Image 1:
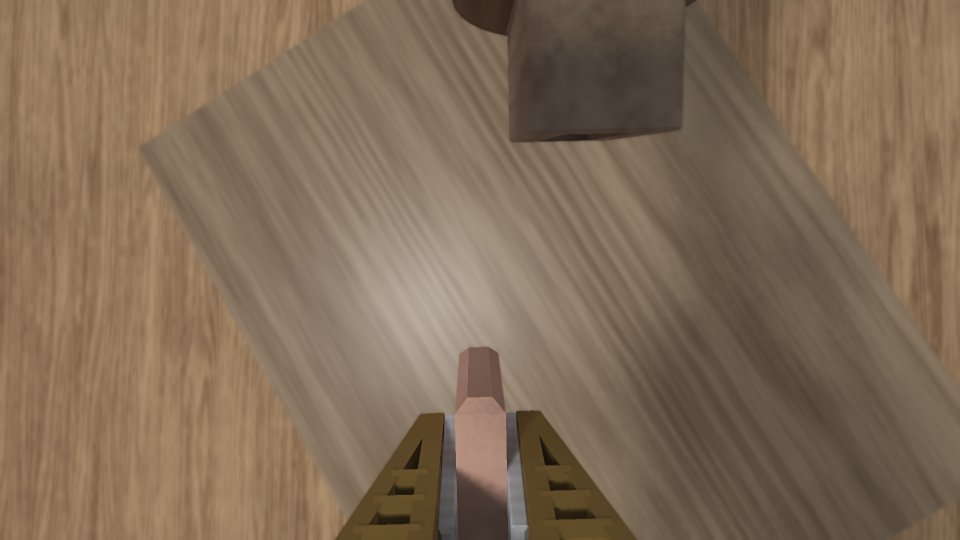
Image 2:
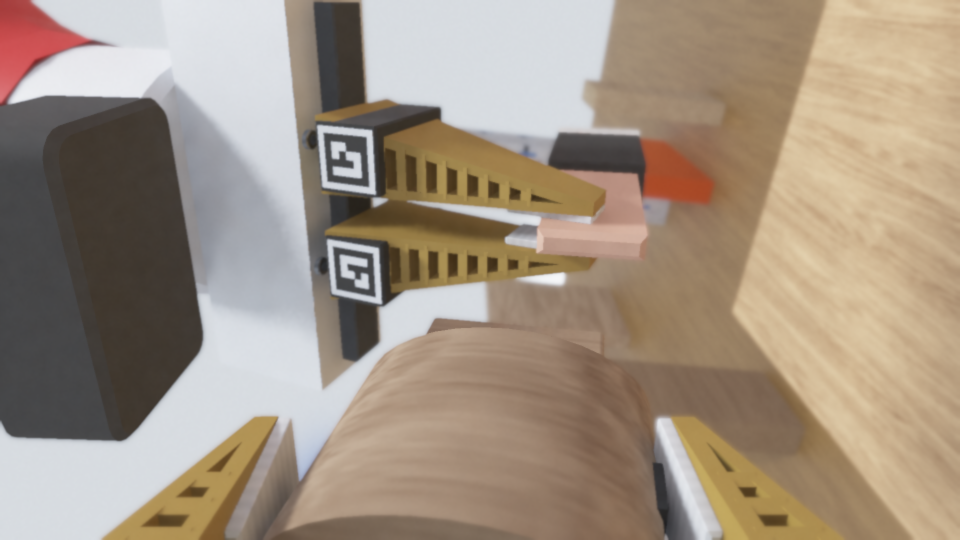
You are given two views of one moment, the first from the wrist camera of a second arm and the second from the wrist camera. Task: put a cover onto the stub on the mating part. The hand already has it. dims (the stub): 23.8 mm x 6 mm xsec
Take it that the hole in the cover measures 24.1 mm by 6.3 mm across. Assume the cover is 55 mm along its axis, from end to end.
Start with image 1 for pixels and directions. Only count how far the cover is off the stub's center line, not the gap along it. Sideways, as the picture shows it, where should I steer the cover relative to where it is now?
Further left
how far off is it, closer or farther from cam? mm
closer, 11.3 mm
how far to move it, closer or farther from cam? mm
farther, 11.3 mm
